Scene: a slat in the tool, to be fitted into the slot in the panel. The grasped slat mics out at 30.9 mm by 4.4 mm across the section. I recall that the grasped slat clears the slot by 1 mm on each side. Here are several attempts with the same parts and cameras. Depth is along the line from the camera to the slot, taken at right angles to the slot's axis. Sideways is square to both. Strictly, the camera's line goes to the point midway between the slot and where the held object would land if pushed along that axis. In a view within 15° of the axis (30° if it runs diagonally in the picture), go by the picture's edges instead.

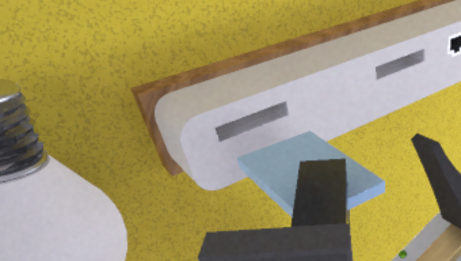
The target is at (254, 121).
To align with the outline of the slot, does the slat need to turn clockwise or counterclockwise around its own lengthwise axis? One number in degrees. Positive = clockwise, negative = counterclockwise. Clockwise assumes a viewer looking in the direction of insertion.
-2
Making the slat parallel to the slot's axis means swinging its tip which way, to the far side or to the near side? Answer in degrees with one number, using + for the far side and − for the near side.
-1
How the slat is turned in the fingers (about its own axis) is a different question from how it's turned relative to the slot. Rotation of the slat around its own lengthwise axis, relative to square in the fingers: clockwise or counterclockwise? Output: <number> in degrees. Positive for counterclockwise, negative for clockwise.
0

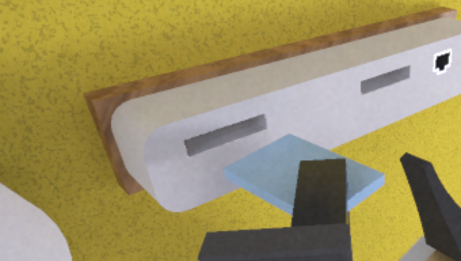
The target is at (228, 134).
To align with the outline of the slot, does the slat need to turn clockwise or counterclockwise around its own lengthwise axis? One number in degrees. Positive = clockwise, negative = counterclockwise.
+3
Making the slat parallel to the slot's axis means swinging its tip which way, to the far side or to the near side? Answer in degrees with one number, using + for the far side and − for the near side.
+5
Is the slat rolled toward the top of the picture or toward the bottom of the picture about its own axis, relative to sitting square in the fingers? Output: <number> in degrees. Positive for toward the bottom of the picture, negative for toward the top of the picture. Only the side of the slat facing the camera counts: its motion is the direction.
0

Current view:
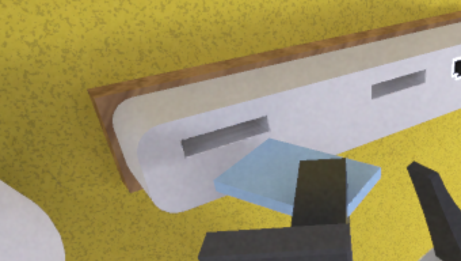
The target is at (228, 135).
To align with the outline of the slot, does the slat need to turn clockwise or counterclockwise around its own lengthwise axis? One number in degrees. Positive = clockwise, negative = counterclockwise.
+3
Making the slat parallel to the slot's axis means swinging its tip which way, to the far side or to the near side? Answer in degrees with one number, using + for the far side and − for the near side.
+15
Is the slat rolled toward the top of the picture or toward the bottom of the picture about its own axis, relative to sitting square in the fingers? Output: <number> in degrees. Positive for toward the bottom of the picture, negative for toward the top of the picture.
0

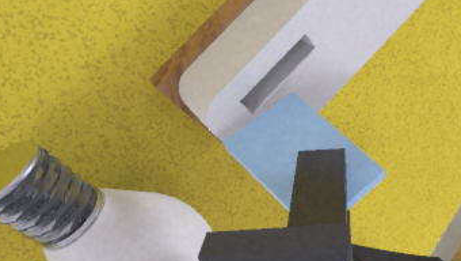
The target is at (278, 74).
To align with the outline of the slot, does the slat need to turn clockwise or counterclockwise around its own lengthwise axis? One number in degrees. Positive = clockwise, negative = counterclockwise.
-15
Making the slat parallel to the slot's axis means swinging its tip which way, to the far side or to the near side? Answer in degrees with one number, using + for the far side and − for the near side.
+20
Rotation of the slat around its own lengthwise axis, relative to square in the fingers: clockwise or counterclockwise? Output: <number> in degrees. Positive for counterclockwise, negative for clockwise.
+19

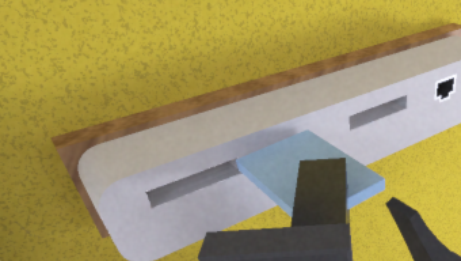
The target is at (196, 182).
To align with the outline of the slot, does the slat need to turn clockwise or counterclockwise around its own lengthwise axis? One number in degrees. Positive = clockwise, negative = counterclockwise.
+3
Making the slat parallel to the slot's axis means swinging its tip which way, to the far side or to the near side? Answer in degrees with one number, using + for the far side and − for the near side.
0
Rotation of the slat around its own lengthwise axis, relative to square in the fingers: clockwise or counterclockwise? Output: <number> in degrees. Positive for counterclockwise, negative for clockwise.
+2
